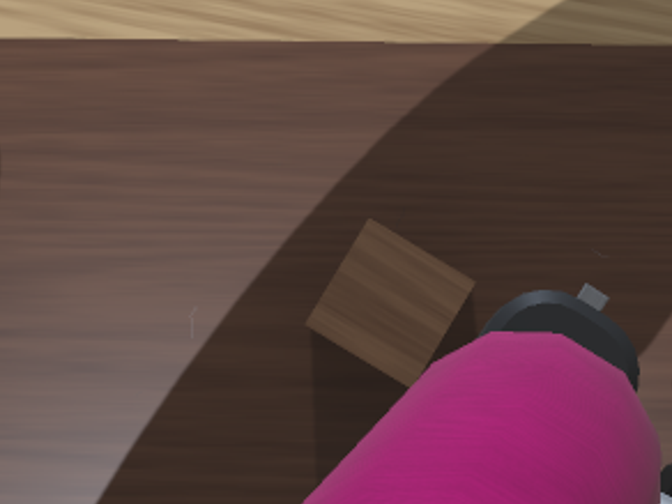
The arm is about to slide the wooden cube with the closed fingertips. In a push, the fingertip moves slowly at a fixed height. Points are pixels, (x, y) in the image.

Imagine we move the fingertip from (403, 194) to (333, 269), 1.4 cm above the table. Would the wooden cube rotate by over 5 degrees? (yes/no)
yes
